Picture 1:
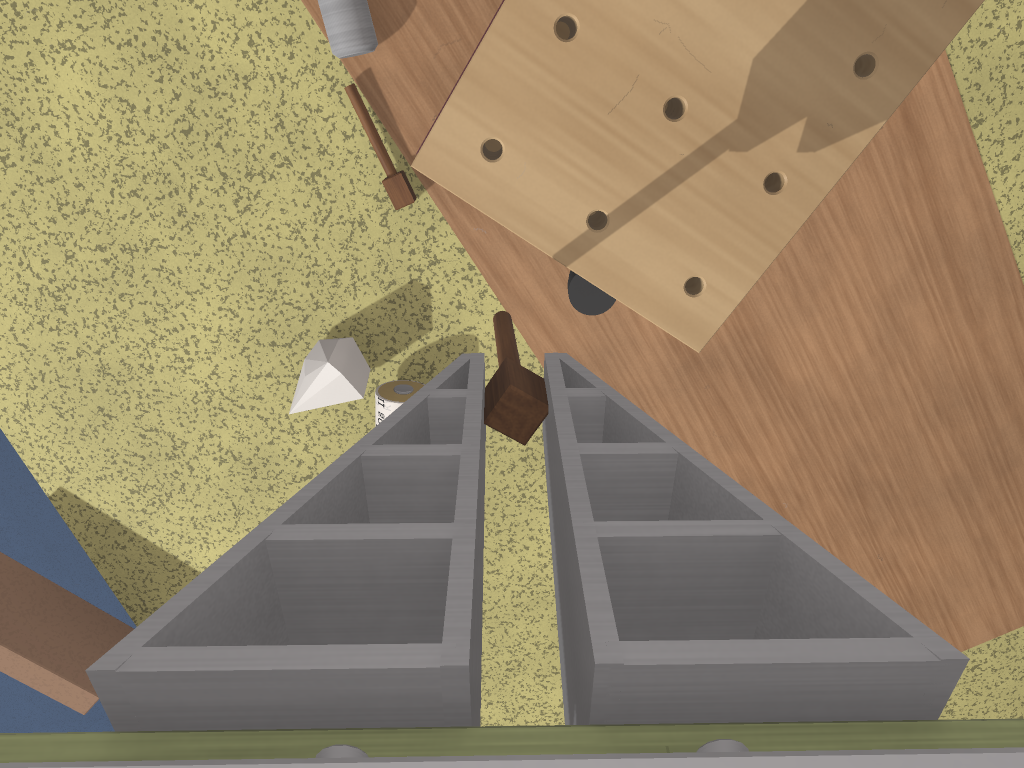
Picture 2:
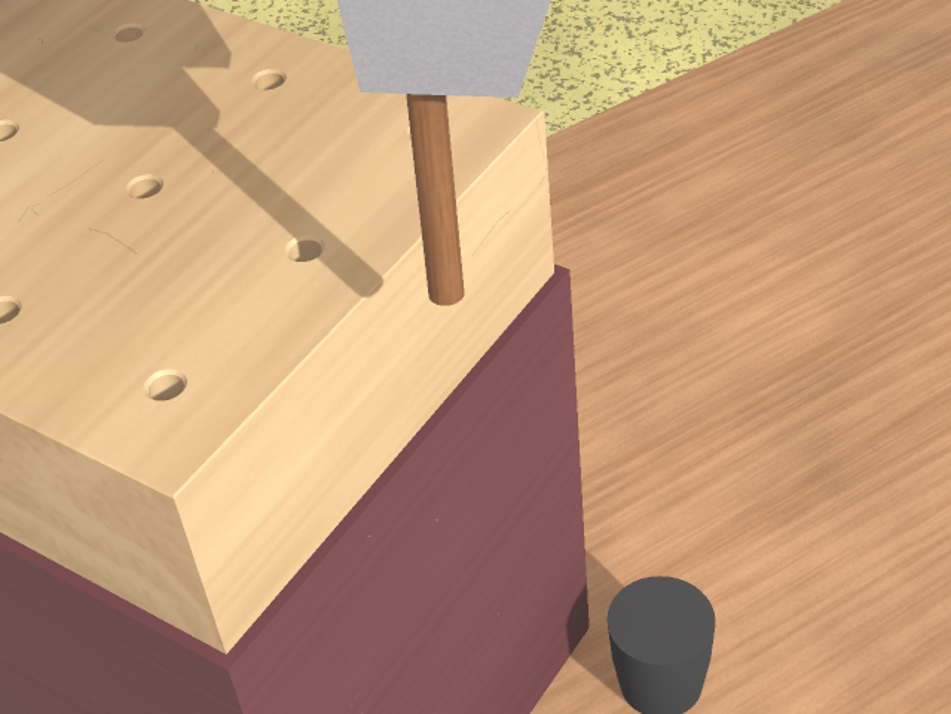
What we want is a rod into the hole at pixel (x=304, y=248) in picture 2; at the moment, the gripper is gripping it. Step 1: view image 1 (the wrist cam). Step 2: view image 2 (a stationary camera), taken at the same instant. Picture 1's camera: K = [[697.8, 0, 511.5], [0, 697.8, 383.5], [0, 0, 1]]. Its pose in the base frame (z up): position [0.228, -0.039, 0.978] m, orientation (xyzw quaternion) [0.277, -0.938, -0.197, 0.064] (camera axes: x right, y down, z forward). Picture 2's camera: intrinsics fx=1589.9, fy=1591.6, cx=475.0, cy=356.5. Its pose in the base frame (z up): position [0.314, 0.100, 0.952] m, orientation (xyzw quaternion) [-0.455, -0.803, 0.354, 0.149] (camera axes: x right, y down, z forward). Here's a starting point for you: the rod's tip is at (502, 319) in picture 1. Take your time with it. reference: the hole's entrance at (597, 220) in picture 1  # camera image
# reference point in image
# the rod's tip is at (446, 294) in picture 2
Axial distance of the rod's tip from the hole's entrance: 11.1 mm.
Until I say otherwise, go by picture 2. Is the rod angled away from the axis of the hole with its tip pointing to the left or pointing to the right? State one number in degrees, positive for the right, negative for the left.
-1

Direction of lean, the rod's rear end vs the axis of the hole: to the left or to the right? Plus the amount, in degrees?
right, 1 degree

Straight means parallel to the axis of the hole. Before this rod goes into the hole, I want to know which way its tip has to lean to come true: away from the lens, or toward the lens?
Away from the lens

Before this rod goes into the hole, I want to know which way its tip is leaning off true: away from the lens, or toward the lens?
Toward the lens

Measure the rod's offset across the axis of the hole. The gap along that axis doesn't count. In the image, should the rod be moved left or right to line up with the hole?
Left

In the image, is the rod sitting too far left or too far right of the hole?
Right

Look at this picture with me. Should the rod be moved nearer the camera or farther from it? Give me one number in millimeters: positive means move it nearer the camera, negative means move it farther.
-26.6 mm

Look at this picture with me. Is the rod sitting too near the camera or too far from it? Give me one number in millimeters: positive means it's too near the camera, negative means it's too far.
+26.6 mm
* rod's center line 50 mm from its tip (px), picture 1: (517, 414)
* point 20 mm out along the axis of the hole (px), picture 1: (609, 238)
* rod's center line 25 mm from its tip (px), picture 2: (429, 127)
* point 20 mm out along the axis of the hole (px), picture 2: (281, 135)
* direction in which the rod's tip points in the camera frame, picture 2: [0.07, 0.74, 0.67]
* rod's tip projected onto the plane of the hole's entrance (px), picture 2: (454, 356)
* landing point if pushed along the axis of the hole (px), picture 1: (502, 305)

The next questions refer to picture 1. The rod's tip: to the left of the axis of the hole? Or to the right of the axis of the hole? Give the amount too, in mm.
left, 23.5 mm

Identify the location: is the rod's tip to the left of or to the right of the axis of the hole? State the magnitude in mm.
left, 23.5 mm

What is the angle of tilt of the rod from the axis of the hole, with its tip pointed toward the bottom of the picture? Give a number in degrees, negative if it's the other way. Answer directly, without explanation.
-1
